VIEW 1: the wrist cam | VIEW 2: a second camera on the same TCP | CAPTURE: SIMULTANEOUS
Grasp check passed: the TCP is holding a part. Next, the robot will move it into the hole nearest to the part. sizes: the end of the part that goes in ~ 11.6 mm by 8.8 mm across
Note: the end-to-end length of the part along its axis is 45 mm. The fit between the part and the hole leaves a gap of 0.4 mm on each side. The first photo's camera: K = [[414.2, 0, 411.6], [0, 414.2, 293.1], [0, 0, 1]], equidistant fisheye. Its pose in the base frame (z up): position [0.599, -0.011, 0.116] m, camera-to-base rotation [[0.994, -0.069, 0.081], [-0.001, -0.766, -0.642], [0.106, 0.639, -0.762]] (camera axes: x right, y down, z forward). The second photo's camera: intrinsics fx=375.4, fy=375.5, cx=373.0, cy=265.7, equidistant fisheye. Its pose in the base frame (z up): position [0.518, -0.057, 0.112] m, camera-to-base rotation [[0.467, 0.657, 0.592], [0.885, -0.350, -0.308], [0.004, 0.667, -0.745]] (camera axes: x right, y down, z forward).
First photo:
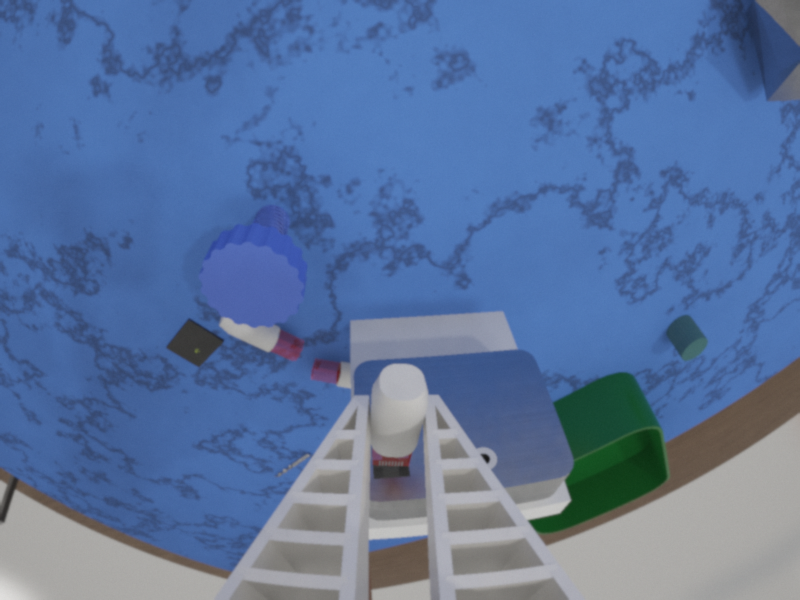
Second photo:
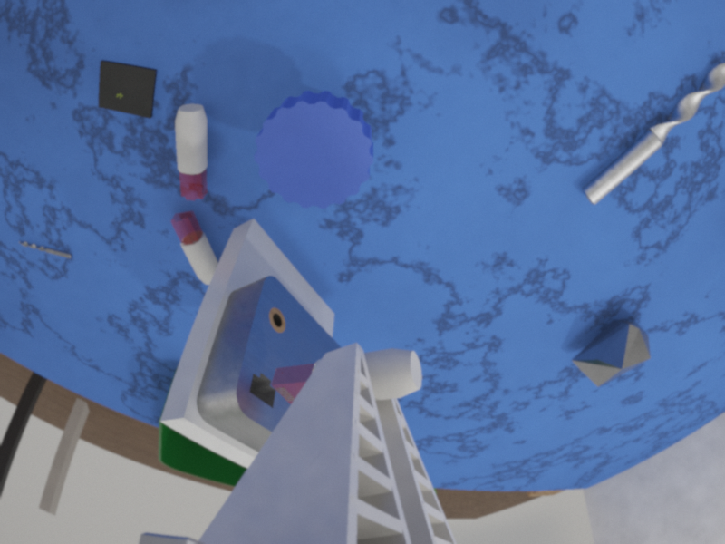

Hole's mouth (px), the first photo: (391, 468)
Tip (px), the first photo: (390, 456)
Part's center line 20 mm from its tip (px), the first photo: (394, 429)
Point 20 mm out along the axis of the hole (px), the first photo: (389, 439)
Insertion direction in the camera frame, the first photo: [-0.02, 0.77, 0.64]
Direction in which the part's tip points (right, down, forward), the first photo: [-0.10, 0.71, 0.69]
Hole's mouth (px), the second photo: (263, 391)
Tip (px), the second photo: (282, 386)
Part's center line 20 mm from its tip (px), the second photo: (336, 380)
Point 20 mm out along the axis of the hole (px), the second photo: (311, 379)
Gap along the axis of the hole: 8.5 mm
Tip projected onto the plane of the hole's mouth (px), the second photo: (263, 390)
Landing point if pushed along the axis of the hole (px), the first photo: (391, 468)

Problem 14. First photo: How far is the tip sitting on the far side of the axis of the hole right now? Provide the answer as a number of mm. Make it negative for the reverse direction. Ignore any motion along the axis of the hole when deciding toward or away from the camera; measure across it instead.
0.1

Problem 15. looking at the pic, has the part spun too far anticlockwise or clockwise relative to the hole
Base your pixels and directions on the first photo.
clockwise

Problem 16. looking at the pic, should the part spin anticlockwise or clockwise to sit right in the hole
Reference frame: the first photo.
anticlockwise

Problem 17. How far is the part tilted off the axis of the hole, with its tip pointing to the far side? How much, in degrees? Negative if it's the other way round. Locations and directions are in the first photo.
5

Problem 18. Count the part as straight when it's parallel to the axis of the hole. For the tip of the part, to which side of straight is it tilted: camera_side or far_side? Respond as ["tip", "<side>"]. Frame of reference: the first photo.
["tip", "far_side"]

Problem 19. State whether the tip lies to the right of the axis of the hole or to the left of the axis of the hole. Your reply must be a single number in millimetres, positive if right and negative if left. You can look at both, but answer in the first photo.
0.0
